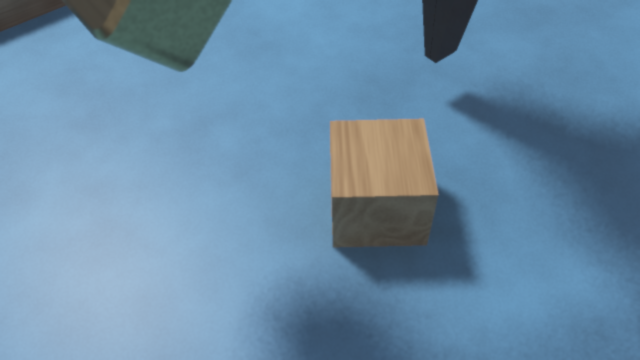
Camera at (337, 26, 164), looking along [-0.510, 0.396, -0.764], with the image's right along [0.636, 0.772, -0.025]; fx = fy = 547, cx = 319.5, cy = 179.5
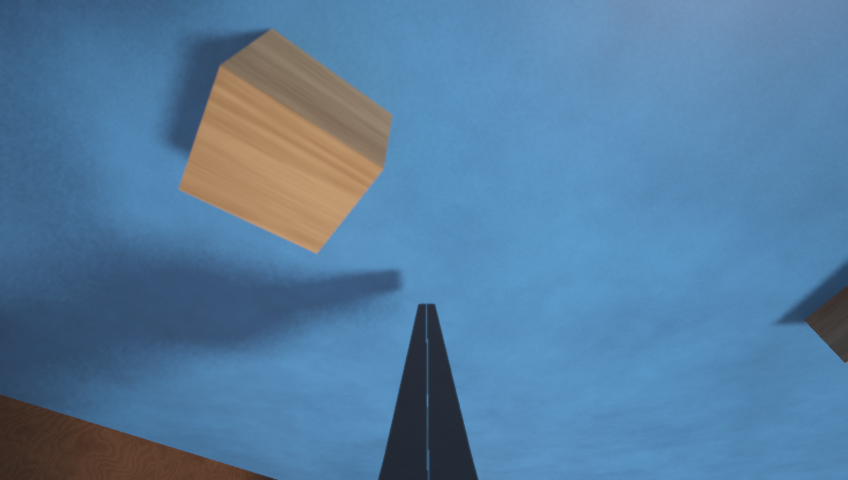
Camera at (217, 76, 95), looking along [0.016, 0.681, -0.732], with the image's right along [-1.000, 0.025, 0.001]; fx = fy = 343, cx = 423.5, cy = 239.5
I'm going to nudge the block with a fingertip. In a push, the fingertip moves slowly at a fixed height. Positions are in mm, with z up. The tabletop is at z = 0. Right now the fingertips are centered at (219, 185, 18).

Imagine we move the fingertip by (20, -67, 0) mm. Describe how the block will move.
It slides, and turns counterclockwise by about 35° (seen from above).

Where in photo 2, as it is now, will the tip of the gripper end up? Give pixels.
(340, 154)

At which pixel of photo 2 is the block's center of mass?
(296, 148)

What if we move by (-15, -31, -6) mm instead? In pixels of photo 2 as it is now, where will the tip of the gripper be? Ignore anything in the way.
(468, 240)

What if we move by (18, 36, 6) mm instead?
(388, 371)

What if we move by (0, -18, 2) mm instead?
(425, 285)
